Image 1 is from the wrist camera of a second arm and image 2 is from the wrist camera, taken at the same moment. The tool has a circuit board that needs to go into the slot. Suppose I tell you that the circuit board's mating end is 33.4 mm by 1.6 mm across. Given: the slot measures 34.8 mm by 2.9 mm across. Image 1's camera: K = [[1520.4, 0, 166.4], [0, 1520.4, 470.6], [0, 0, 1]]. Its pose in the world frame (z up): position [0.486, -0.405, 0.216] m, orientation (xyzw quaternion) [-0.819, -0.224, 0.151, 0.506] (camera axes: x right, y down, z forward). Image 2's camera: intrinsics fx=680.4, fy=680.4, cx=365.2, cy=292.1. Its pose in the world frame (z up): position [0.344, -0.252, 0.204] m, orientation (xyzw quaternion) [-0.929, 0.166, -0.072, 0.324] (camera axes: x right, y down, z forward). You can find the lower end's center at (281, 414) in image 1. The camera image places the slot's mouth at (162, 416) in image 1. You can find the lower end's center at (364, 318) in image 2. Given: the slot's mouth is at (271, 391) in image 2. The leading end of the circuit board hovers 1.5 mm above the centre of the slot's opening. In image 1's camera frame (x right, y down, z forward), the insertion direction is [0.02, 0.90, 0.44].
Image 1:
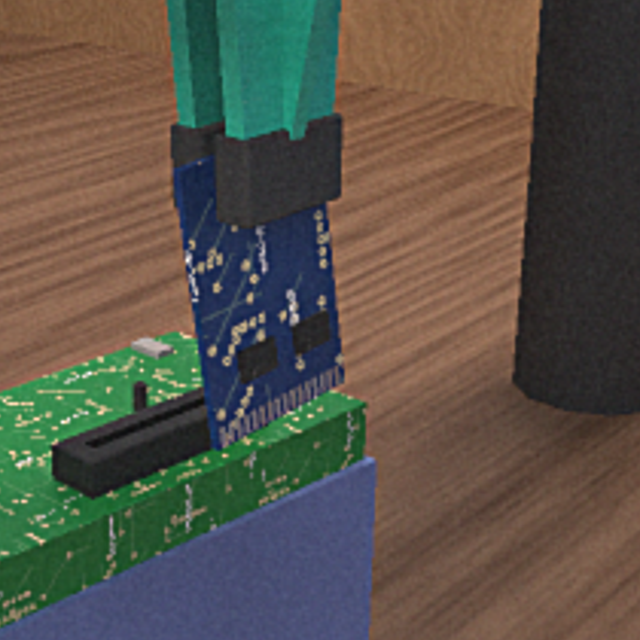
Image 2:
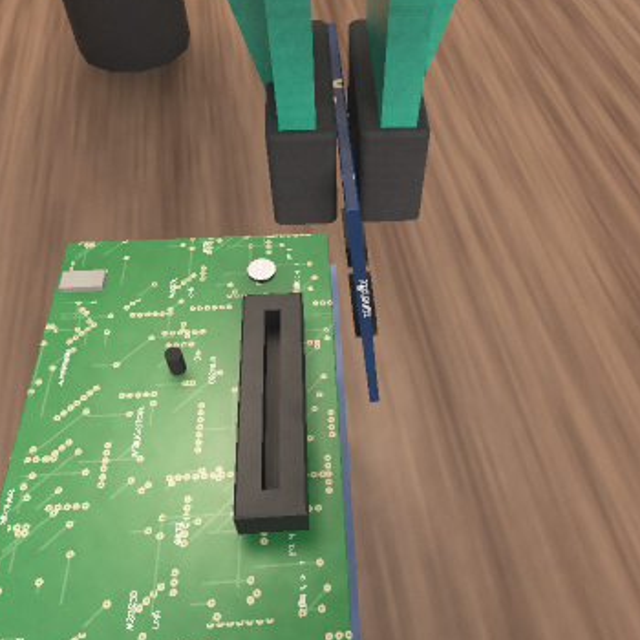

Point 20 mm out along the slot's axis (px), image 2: (260, 321)

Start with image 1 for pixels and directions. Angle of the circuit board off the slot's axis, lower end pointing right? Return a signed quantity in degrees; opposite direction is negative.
7.0

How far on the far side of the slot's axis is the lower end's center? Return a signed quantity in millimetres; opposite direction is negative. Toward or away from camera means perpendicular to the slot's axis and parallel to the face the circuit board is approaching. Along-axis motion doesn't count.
-2.8

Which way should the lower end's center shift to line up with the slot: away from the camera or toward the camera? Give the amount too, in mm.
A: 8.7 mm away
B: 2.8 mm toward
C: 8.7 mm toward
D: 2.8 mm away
D
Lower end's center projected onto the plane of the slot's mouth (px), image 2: (364, 323)

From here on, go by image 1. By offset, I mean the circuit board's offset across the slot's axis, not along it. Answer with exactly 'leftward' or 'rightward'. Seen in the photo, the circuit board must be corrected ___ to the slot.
leftward

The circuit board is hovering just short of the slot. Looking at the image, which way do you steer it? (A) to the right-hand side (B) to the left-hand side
B
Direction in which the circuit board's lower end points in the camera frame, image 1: [0.14, 0.89, 0.43]
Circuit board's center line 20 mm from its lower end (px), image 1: (268, 309)
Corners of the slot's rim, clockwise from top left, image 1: (83, 443), (225, 387), (236, 392), (94, 448)
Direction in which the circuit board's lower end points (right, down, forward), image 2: [0.06, 0.55, 0.83]

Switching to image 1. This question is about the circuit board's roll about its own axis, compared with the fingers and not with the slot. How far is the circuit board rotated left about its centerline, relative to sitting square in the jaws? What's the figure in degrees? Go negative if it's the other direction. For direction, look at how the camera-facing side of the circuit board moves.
-1.6

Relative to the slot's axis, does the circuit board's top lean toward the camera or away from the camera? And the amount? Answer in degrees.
0.6° away
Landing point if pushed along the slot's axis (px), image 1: (280, 422)
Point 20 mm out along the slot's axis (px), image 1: (160, 313)

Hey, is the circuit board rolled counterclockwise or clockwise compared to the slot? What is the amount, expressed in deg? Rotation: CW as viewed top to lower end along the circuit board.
1.4° counterclockwise

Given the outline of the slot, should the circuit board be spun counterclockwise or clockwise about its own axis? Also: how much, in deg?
1.4° clockwise
